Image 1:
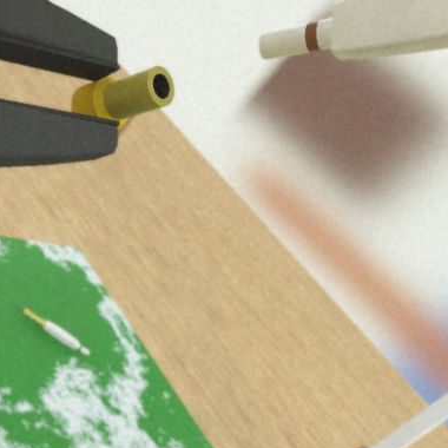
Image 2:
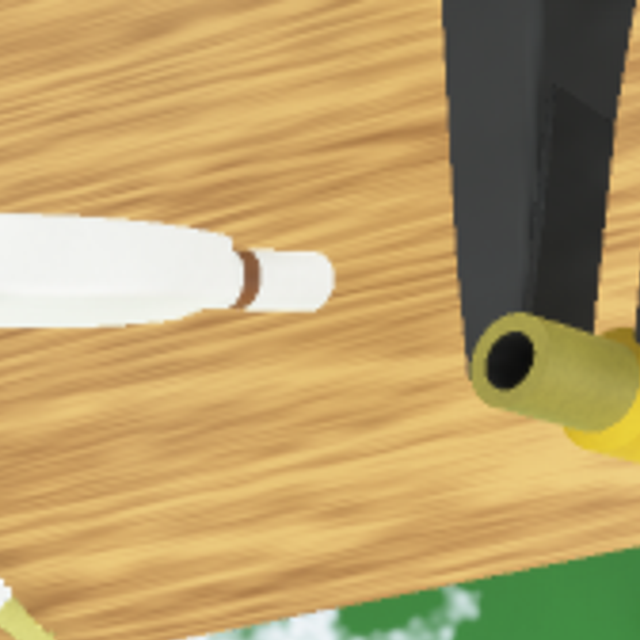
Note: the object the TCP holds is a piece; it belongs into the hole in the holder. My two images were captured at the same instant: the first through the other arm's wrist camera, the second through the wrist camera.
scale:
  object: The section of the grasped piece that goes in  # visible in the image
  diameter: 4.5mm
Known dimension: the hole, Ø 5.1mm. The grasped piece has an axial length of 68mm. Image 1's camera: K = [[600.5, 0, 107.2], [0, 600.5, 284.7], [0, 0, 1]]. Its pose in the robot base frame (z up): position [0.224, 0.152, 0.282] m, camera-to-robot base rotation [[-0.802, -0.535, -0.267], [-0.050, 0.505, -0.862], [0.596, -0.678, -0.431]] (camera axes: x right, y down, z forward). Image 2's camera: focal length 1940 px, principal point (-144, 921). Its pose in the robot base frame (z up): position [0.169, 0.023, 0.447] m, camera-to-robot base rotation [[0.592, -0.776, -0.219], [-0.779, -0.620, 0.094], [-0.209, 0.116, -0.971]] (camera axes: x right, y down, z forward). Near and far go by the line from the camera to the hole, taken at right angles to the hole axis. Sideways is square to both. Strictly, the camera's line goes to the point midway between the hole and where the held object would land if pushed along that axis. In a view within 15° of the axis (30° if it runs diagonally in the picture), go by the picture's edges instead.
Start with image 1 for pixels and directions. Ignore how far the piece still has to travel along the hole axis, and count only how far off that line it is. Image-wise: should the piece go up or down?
Down
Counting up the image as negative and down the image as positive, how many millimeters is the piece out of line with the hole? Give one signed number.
-0.8 mm
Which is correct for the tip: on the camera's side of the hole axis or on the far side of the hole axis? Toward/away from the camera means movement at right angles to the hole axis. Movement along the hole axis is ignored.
camera's side
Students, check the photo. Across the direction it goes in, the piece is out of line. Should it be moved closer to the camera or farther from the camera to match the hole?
Farther
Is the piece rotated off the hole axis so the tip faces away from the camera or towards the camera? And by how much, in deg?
7 deg towards
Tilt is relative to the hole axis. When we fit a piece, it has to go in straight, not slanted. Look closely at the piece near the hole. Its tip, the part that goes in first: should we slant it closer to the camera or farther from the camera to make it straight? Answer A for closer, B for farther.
B
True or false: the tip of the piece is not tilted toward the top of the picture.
False
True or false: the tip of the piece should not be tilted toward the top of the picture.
True
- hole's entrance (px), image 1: (161, 86)
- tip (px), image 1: (263, 46)
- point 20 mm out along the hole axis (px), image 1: (243, 58)
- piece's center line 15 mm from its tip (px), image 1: (354, 28)
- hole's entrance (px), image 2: (509, 360)
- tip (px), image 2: (314, 281)
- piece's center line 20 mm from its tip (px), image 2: (124, 276)
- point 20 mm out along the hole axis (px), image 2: (357, 316)
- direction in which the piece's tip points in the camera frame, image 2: [0.84, -0.15, 0.52]
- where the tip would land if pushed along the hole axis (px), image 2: (510, 340)
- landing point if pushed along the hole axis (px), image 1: (155, 83)
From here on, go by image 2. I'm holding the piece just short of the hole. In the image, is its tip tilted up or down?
Up
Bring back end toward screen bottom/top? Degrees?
Toward screen top, 10°
